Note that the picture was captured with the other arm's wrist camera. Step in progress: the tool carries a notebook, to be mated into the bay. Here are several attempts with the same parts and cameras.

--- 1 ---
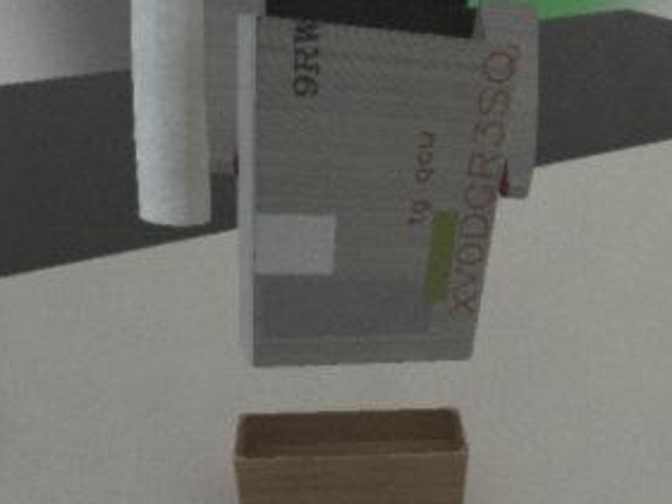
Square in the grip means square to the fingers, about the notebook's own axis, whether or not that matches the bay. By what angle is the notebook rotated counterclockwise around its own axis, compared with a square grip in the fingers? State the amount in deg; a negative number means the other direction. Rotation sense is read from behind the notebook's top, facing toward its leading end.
+15.9
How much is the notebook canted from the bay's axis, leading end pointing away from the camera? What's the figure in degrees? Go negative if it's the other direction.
-11.3
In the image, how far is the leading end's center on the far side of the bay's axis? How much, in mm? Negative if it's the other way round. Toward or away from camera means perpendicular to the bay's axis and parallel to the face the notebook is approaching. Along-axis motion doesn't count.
+2.2
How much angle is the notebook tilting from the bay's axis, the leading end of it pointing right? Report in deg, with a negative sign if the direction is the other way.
-5.5
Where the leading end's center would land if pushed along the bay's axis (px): (359, 429)

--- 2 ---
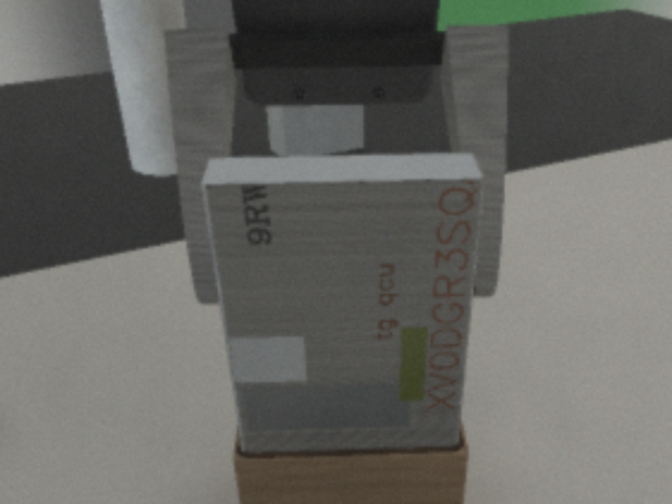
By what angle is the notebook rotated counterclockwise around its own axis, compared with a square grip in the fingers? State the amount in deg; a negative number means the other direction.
0.0
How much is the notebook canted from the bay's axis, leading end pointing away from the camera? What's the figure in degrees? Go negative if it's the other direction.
0.0
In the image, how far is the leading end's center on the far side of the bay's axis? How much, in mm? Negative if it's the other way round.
0.0
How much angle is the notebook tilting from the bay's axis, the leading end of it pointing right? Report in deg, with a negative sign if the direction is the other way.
0.0
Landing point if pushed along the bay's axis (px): (350, 432)

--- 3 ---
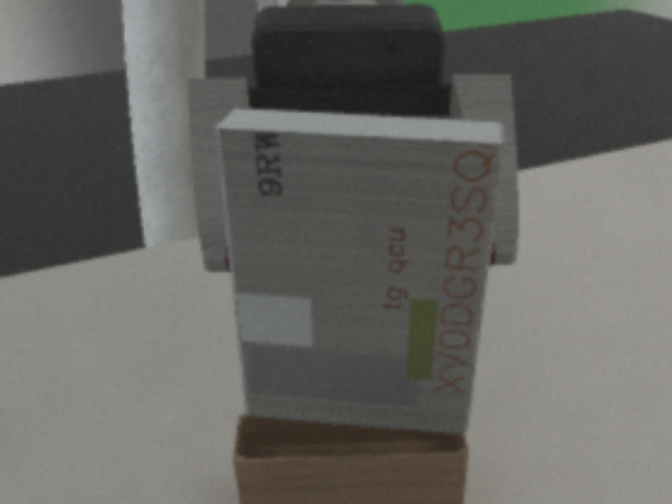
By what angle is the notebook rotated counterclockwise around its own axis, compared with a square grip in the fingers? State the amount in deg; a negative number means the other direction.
-9.3
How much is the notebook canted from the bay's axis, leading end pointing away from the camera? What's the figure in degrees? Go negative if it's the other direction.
-2.0
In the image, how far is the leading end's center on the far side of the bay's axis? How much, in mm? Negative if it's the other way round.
-0.7
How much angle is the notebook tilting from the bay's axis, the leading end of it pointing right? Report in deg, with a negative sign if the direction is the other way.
-1.4
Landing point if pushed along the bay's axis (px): (359, 433)

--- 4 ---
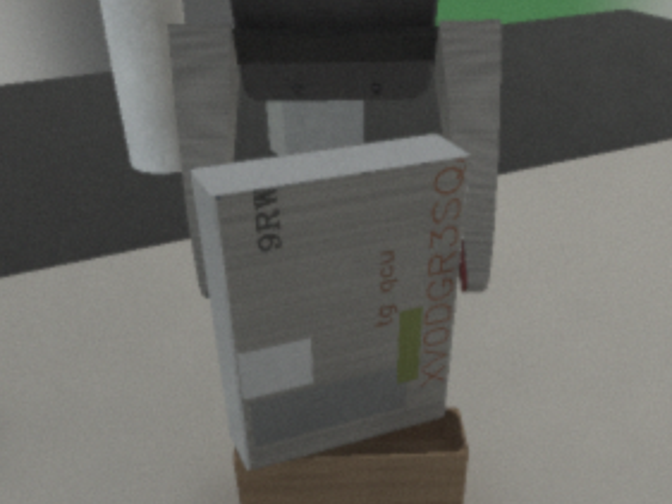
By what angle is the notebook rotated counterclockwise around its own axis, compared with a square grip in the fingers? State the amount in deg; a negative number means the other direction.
+22.2
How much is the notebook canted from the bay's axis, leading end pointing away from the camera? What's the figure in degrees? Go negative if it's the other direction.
+0.6
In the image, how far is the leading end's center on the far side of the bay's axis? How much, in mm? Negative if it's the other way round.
+1.3
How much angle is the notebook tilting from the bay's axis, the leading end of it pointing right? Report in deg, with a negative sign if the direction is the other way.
-0.7
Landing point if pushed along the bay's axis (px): (340, 431)

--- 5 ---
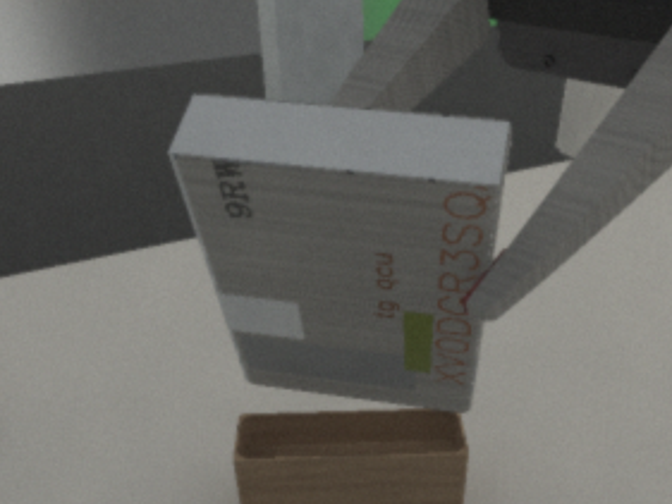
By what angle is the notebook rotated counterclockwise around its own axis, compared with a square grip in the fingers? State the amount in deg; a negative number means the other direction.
+26.7
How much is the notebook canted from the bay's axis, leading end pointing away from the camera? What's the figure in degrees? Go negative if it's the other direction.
+21.8
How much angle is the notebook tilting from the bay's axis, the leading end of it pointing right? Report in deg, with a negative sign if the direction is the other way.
+2.9
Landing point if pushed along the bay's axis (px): (362, 432)

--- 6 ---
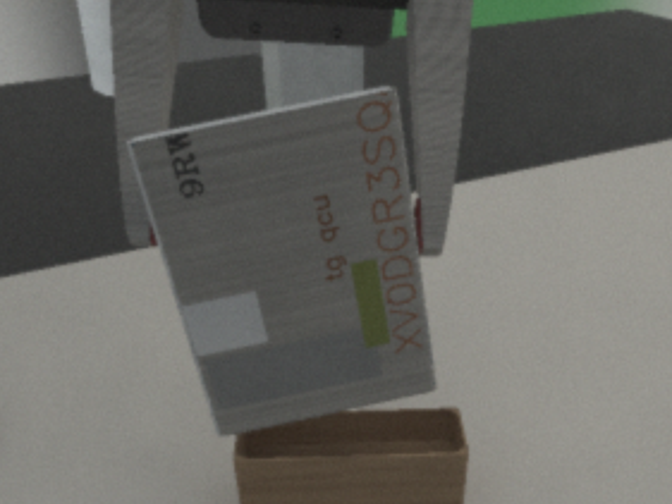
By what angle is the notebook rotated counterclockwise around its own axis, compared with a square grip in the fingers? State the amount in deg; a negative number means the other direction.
+4.3
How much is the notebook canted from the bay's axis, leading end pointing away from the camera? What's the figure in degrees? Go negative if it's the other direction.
-11.4
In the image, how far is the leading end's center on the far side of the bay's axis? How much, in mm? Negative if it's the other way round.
+1.1
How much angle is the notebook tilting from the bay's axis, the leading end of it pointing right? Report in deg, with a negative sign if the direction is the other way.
+9.0
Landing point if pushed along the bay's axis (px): (327, 431)

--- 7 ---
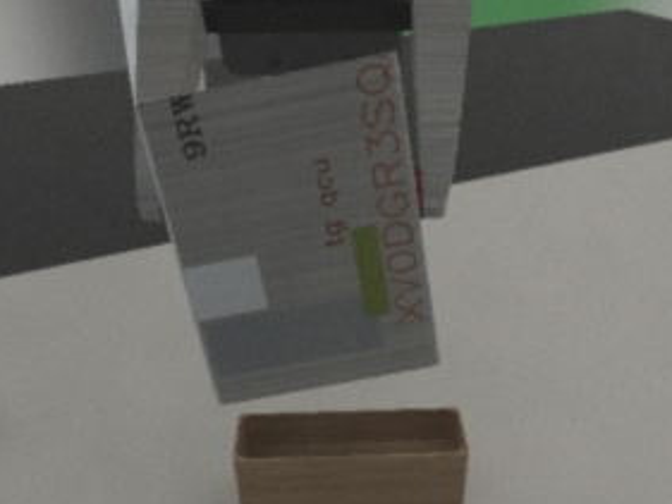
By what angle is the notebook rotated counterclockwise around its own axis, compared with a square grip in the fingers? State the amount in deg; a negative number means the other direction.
+2.5
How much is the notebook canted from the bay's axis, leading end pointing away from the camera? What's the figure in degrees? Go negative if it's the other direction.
-16.7
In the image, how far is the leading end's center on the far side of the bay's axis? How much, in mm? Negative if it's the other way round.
+5.6
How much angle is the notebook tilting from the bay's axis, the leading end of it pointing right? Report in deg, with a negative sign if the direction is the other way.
+9.2
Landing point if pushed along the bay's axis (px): (331, 424)
